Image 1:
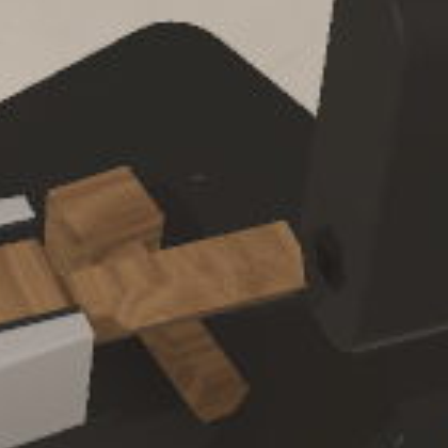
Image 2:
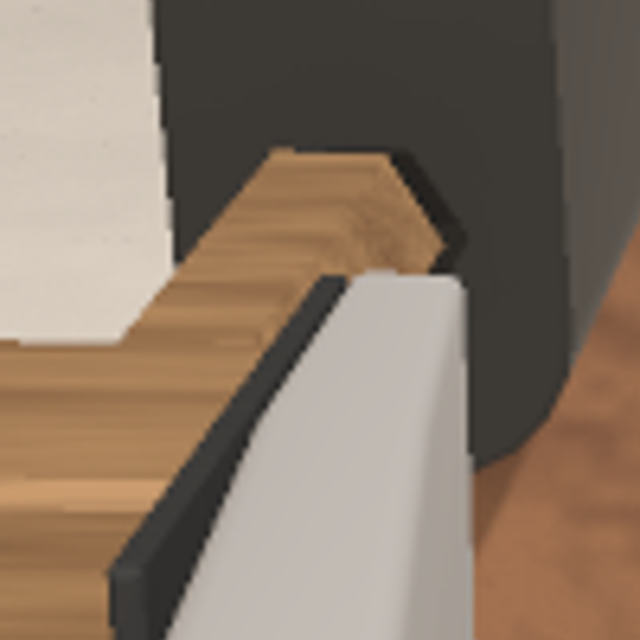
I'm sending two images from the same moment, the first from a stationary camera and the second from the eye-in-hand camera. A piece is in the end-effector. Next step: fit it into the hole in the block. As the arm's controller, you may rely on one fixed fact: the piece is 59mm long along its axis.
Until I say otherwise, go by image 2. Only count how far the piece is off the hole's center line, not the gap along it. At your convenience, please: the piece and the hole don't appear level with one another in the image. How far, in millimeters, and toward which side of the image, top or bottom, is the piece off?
Toward the top, 2.2 mm

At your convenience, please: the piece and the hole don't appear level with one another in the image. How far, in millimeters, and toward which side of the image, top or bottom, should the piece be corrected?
Toward the bottom, 2.2 mm

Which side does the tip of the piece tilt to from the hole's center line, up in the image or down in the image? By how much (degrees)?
Up, 1°
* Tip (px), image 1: [289, 257]
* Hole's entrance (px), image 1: [329, 256]
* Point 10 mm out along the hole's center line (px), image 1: [273, 270]
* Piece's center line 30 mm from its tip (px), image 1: [118, 300]
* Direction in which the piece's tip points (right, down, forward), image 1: [0.93, -0.25, 0.25]
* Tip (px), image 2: [333, 242]
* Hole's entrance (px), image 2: [362, 239]
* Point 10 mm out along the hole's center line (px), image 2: [325, 291]
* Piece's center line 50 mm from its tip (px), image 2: [84, 598]
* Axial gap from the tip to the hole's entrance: 7.6 mm
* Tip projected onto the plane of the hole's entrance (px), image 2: [361, 204]
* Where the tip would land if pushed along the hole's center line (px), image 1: [331, 247]
